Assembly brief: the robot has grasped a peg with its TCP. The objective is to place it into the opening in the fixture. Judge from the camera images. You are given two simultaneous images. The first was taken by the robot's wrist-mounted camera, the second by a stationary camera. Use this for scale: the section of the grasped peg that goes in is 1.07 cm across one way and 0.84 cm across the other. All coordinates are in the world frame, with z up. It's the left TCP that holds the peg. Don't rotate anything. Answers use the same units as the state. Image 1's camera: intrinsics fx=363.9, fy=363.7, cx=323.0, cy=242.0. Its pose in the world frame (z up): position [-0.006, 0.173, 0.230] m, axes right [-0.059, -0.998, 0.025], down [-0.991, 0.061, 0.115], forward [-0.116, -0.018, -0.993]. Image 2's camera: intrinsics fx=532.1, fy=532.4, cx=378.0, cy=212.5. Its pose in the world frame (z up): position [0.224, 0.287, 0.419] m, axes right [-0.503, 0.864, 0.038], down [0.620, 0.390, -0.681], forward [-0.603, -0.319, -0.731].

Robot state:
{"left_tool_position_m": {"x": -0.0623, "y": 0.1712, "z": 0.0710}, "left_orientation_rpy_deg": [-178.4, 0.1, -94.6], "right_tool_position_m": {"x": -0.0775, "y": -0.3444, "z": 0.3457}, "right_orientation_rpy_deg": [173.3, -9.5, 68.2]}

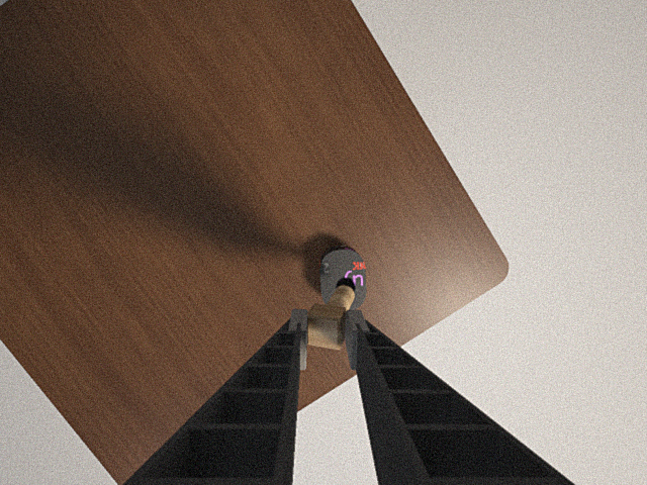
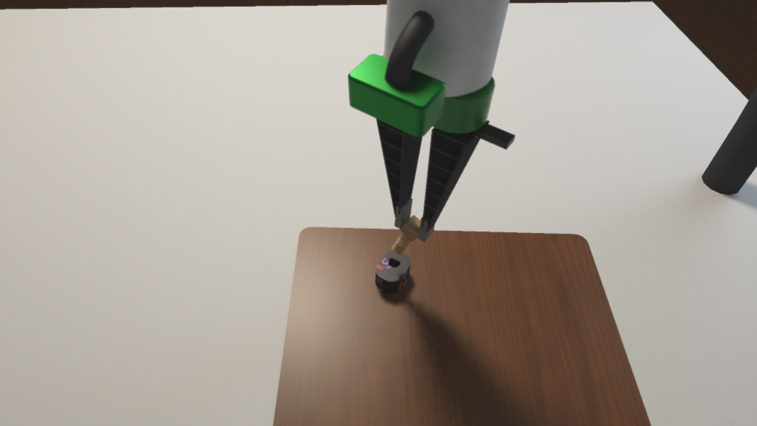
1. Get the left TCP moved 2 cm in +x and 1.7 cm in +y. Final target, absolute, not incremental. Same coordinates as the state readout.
{"x": -0.0423, "y": 0.1882, "z": 0.0710}
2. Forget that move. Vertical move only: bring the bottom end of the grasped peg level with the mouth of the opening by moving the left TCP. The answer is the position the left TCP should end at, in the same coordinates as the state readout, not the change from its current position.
{"x": -0.0623, "y": 0.1712, "z": 0.0493}
